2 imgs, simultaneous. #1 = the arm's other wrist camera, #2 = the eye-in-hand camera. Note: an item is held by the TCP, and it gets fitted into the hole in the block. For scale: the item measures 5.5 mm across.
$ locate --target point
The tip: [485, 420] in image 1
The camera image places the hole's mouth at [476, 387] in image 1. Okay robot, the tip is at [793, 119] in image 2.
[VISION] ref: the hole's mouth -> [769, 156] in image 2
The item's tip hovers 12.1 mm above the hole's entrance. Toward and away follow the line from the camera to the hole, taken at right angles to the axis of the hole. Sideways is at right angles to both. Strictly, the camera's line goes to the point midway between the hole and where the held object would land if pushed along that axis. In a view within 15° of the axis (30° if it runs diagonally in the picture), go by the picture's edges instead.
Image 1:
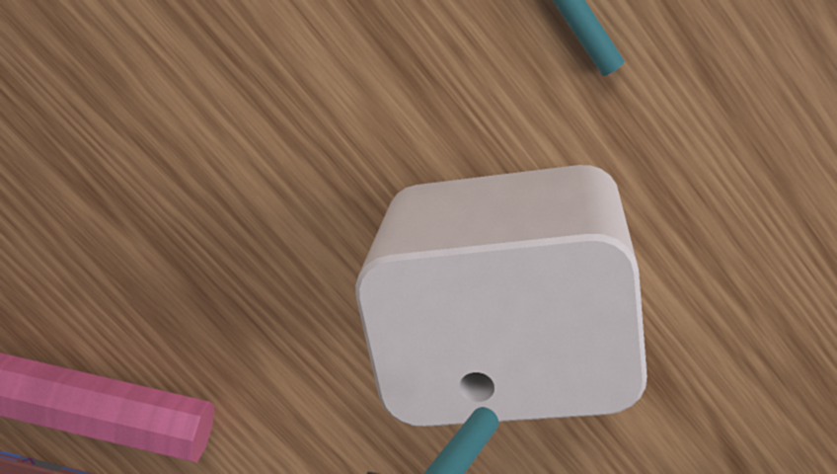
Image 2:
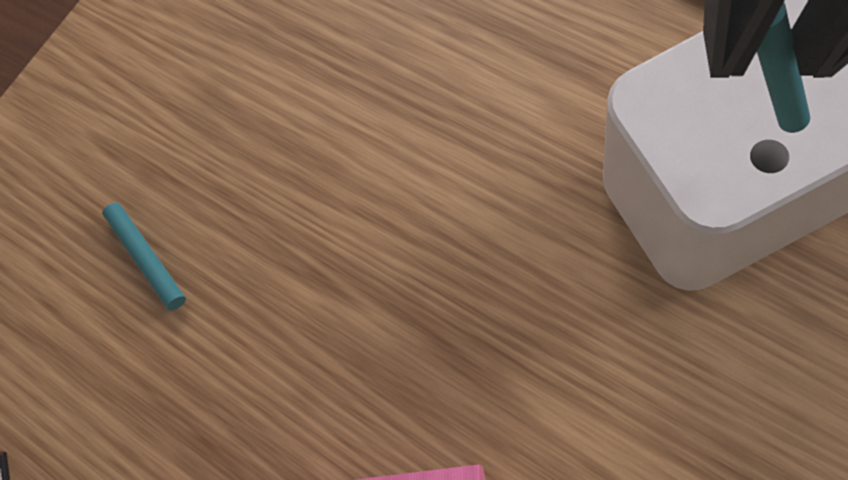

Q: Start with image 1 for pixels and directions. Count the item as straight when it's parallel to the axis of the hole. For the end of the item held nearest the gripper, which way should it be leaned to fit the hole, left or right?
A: right
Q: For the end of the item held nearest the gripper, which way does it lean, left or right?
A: left
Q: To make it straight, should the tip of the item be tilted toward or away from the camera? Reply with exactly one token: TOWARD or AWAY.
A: TOWARD
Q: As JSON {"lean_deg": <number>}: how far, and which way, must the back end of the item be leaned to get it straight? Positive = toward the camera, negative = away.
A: {"lean_deg": -6}
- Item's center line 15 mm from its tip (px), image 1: [455, 458]
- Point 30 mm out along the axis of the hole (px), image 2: [808, 77]
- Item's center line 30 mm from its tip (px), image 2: [771, 31]
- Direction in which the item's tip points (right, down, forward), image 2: [0.48, 0.32, 0.82]
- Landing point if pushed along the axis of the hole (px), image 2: [779, 148]
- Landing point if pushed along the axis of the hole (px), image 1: [488, 384]
